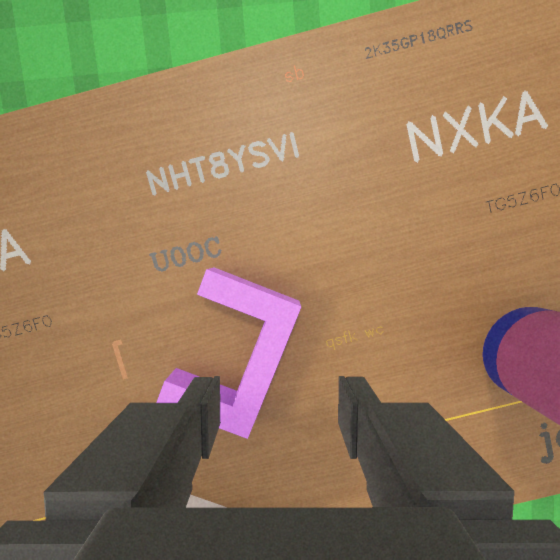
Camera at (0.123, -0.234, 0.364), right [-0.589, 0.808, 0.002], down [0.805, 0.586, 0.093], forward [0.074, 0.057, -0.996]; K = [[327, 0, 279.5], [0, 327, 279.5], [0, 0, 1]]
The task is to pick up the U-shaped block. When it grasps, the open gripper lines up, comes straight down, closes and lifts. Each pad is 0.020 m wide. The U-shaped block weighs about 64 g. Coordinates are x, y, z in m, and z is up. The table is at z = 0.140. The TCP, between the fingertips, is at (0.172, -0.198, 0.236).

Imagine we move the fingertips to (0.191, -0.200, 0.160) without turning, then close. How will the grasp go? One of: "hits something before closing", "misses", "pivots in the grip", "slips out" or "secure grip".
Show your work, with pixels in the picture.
Open fingertips: (222, 366) and (297, 365)
Their height above the table: 0.020 m
Way in: clear.
The fingers overlap it by 0.003 m from their tips.
Width at the pads: 0.024 m
Once gripped, the pads press on it head-on.
Weight: about 64 g
Center of mass: (240, 354), 0.016 m horizontally from the middle of where it's gripped
The pads can hold that.
Answer: secure grip

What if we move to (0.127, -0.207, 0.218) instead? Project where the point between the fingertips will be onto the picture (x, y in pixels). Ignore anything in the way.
(321, 290)

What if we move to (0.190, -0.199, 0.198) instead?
(256, 391)

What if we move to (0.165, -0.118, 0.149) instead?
(379, 398)

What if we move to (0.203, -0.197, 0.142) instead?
(254, 373)
